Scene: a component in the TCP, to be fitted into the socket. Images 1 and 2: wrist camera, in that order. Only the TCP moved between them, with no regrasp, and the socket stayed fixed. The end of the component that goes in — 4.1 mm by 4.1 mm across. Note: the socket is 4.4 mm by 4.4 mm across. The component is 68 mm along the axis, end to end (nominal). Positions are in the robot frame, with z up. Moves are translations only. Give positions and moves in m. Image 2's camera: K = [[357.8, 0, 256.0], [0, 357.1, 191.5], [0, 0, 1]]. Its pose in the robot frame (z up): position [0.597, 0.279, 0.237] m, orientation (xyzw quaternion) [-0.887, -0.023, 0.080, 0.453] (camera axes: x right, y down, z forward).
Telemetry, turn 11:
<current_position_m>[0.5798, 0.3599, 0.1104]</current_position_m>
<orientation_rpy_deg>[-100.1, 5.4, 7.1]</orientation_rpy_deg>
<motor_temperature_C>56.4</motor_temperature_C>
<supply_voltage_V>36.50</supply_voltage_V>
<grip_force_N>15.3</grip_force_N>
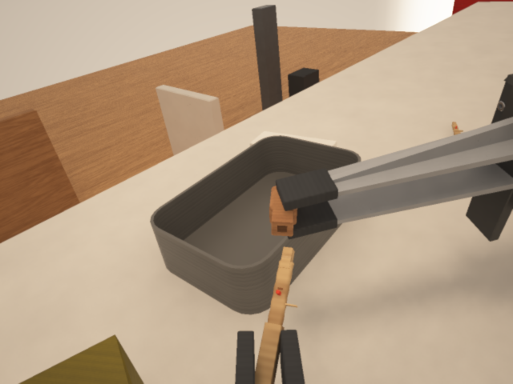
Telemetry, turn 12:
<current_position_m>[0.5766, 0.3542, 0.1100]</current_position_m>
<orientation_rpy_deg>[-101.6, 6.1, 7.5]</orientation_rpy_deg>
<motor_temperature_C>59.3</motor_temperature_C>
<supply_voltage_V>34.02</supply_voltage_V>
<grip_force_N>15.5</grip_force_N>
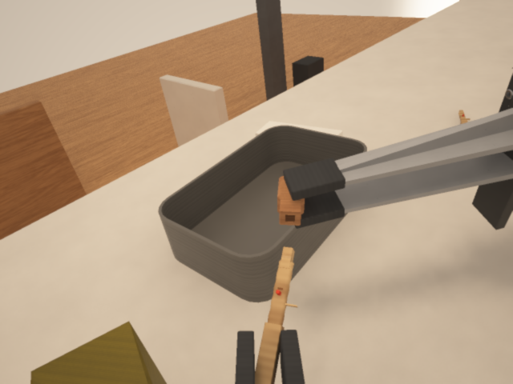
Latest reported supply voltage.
34.02 V
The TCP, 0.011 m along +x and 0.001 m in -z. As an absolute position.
[0.5876, 0.3542, 0.1090]
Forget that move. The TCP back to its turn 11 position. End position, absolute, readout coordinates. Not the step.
[0.5798, 0.3599, 0.1104]
